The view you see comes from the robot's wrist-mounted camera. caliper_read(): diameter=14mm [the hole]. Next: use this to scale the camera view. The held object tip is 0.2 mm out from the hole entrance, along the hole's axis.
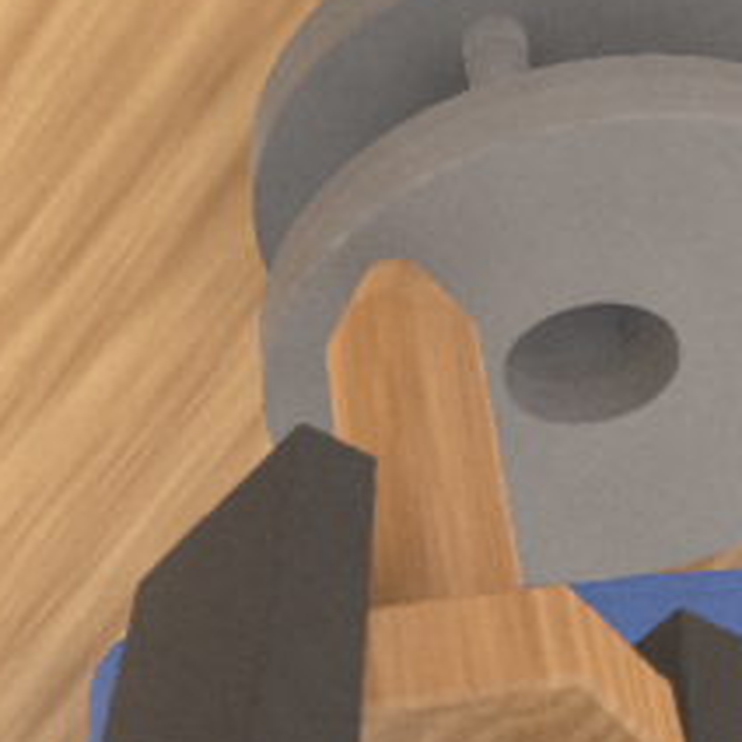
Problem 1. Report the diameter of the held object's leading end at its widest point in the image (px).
61 px

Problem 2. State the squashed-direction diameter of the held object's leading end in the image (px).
42 px

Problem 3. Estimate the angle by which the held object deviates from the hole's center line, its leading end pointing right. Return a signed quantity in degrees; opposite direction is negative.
-1

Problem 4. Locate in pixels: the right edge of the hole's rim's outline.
(681, 348)

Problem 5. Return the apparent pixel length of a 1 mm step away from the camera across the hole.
8.5

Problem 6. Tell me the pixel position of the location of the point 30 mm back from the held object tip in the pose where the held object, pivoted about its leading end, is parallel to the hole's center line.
(438, 655)

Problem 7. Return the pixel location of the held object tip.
(392, 279)

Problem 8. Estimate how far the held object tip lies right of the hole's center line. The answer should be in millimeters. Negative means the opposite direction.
-13.6

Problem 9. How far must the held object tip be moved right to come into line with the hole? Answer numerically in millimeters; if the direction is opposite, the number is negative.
13.6

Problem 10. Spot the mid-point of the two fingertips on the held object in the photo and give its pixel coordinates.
(445, 612)

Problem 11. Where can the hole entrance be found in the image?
(592, 365)

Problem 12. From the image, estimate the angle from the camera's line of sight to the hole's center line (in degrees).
52°

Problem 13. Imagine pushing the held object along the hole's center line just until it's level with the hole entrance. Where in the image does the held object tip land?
(392, 277)

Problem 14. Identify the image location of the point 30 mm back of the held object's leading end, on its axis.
(446, 651)

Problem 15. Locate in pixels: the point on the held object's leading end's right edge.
(422, 273)

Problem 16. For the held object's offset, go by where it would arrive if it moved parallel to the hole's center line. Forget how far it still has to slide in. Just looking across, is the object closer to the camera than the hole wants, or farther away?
closer

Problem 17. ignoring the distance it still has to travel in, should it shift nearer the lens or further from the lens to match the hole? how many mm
further from the lens, 13.7 mm
